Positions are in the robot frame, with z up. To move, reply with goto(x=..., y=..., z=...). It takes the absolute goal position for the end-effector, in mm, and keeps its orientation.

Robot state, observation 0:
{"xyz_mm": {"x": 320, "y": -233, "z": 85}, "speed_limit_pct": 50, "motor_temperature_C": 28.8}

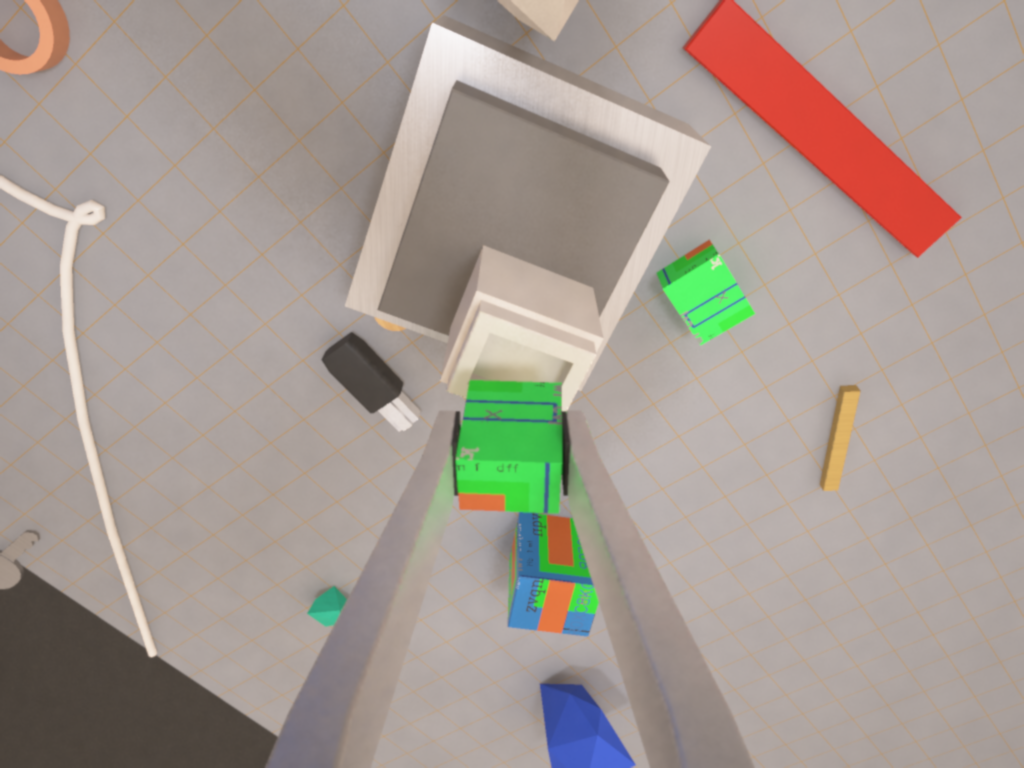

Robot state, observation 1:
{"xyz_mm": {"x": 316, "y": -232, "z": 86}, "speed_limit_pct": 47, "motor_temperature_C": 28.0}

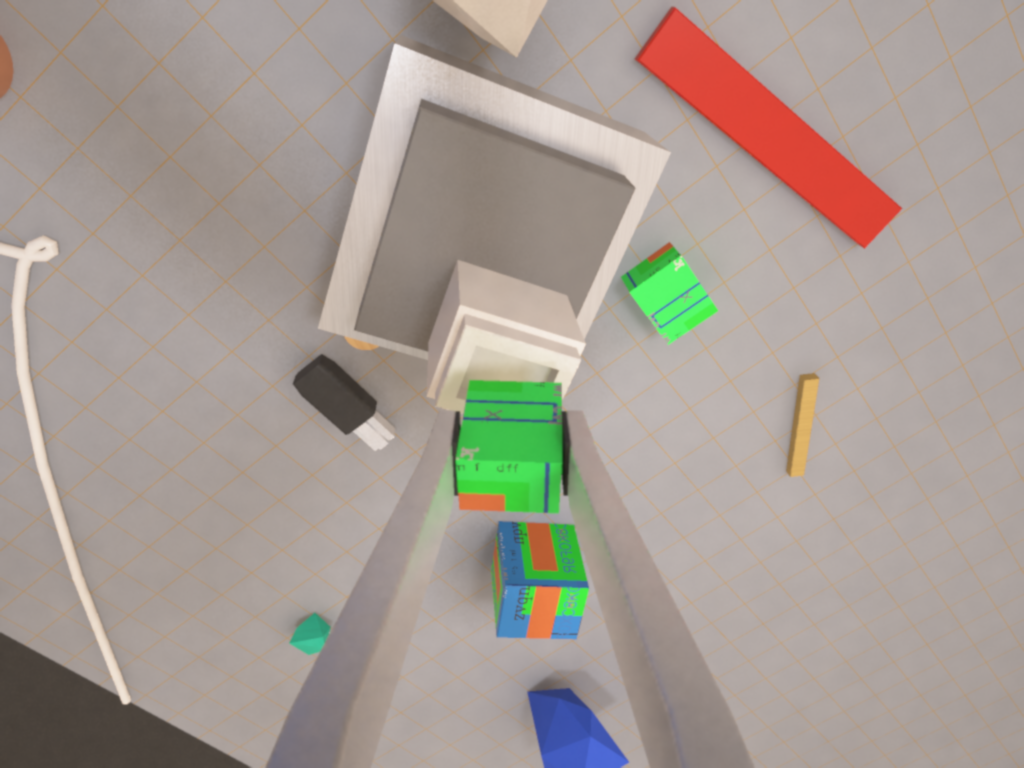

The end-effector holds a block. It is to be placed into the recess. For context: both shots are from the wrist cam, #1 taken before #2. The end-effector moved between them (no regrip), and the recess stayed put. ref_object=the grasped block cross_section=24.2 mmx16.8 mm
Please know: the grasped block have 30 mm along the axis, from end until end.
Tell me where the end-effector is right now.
{"x": 316, "y": -232, "z": 86}
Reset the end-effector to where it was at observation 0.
goto(x=320, y=-233, z=85)
